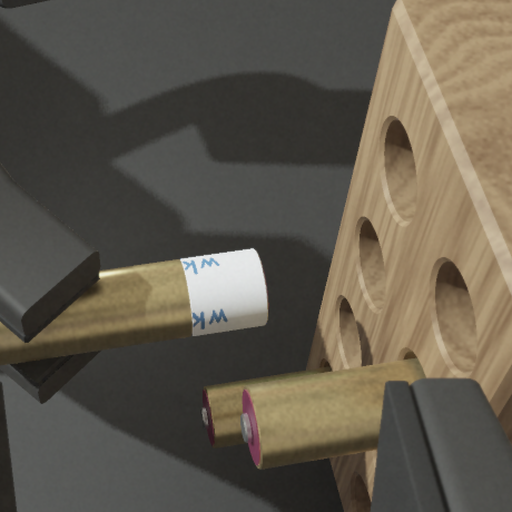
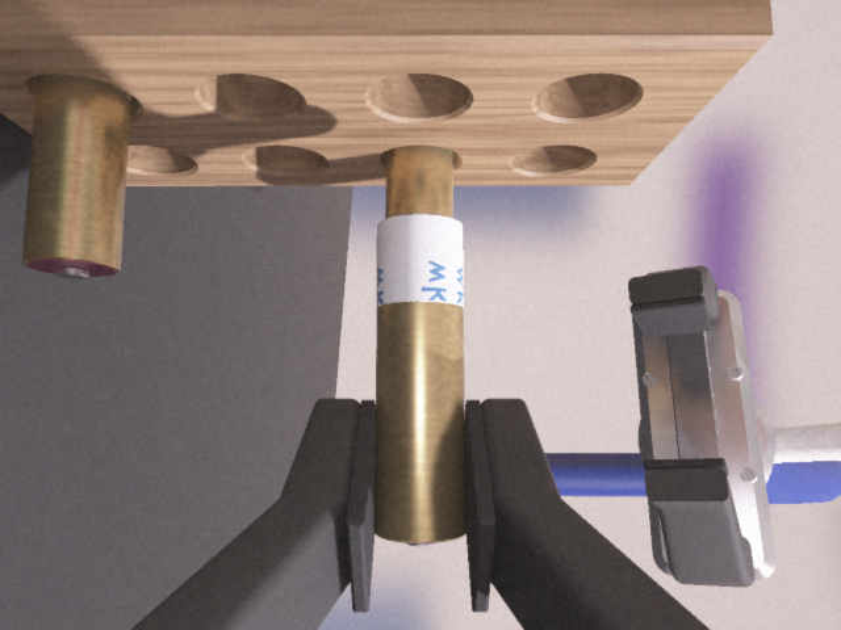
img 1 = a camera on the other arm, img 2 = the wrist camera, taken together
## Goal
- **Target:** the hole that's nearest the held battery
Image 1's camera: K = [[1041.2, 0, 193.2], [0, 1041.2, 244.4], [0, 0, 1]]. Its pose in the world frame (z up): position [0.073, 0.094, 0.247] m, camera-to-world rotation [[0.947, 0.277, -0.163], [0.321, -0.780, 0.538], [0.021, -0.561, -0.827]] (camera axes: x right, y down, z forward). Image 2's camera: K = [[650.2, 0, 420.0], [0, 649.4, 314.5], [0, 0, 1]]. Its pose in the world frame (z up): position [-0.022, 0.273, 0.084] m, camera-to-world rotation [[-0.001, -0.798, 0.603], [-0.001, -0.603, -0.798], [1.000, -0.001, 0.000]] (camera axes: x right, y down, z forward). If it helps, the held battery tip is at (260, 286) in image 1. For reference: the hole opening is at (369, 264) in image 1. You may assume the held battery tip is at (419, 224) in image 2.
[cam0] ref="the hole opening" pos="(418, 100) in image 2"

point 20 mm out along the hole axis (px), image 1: (265, 280)
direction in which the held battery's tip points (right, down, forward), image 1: [0.98, -0.14, 0.12]
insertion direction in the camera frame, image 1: [0.98, -0.14, 0.12]
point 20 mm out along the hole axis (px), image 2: (419, 215)
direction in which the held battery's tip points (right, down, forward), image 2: [0.00, -0.99, 0.13]
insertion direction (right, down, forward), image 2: [0.00, -0.99, 0.14]
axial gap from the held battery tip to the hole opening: 21 mm
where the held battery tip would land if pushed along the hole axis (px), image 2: (419, 104)
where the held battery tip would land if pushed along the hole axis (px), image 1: (371, 270)
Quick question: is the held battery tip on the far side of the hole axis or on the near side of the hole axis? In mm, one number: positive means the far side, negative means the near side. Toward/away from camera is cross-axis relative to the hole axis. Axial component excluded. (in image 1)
-1
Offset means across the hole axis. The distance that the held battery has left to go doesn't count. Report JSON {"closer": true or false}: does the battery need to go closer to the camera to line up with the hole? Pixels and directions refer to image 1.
{"closer": false}
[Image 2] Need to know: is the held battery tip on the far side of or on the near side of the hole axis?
far side
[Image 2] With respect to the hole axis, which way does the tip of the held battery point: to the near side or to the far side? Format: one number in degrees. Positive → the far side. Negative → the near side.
0
